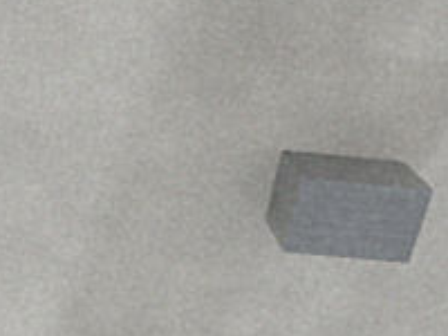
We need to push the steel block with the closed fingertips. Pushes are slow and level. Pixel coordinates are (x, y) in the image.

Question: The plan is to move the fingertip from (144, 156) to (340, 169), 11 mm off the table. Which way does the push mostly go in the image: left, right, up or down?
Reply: right

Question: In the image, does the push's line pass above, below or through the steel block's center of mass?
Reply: Above it

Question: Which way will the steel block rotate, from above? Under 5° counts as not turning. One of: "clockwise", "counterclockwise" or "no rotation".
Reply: clockwise
